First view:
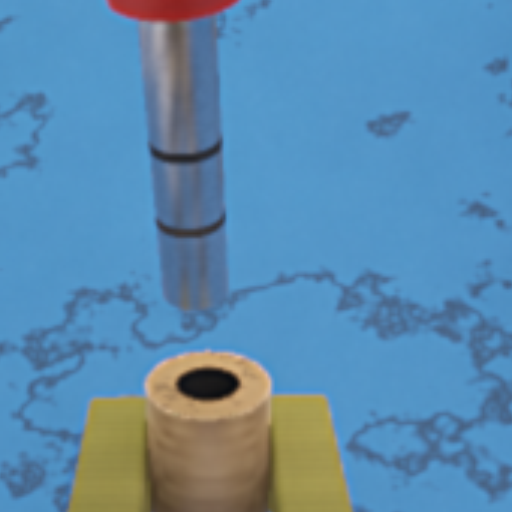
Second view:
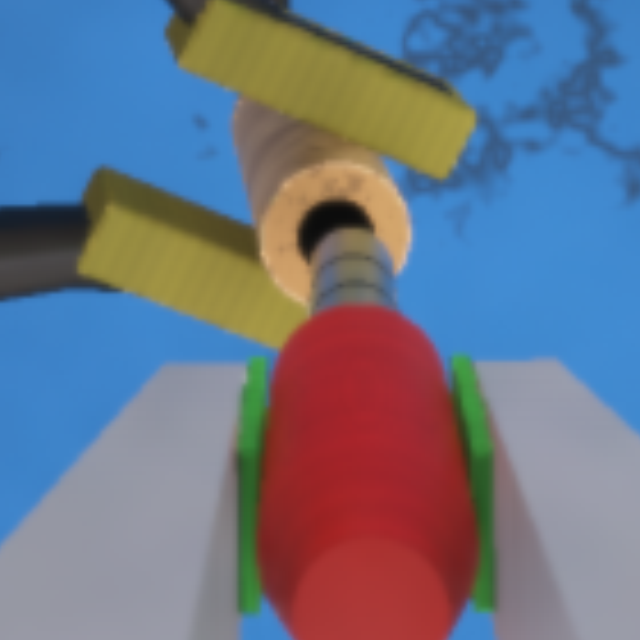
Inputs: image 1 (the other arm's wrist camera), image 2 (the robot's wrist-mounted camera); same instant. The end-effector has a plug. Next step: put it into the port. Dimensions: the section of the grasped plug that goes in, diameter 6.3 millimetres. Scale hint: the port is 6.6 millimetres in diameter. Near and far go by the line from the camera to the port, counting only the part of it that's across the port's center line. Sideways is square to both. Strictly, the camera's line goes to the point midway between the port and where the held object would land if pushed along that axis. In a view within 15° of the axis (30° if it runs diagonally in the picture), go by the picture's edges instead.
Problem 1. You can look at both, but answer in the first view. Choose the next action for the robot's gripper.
Tilt the plug's rear end 2° to the right and 9° away from the viewer, pivoting on its leading end. Move the plug 1 mm to the right and 1 mm away from the viewer. Then guide it straight in.
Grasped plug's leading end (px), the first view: x=196, y=297
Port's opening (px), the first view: x=208, y=384
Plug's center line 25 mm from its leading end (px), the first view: x=178, y=53
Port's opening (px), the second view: x=335, y=236
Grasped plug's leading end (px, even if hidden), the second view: x=351, y=265
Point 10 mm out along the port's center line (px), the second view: x=352, y=279
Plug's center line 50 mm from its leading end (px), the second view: x=365, y=519
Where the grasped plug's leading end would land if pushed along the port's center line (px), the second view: x=335, y=222
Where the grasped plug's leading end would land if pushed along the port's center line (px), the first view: x=197, y=387
